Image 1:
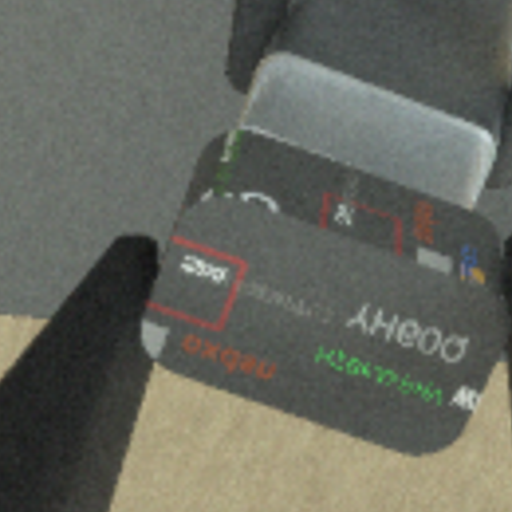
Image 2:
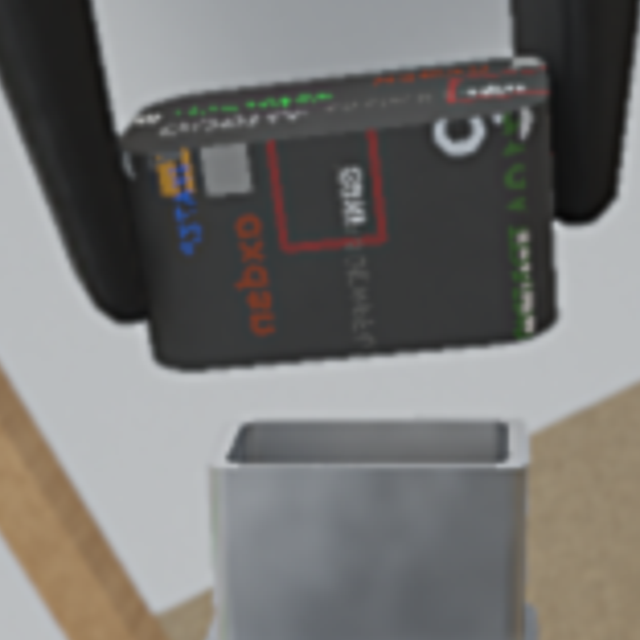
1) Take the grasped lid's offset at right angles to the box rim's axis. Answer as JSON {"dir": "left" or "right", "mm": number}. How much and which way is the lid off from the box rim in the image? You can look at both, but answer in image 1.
{"dir": "right", "mm": 0.7}
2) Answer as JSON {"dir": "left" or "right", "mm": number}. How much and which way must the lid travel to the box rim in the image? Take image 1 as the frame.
{"dir": "left", "mm": 0.7}
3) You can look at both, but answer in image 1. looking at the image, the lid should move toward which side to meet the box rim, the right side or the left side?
the left side
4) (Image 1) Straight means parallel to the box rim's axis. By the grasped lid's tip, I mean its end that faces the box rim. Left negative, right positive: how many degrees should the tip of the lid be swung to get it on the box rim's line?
5.3°
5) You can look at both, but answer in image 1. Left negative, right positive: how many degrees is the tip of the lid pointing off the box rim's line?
-5.3°
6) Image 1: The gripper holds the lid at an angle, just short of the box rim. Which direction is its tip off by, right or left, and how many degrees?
Left, 5.3 degrees
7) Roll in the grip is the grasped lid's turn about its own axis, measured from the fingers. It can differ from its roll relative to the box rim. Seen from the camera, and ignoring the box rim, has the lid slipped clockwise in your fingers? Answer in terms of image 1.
Yes
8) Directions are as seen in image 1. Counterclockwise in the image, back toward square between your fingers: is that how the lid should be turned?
Yes
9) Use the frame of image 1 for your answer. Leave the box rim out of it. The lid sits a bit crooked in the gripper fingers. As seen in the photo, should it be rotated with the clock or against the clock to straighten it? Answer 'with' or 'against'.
against
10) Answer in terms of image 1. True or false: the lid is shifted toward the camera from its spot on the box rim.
True
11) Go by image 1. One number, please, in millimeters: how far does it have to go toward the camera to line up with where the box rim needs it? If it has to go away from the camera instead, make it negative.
-2.5 mm
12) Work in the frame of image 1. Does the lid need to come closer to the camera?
No.
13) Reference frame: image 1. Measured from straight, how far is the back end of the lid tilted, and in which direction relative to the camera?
5.3°, toward the camera
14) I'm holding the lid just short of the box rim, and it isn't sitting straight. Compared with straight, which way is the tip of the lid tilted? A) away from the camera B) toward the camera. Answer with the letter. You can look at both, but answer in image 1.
A
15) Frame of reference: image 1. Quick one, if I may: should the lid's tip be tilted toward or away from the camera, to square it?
Toward
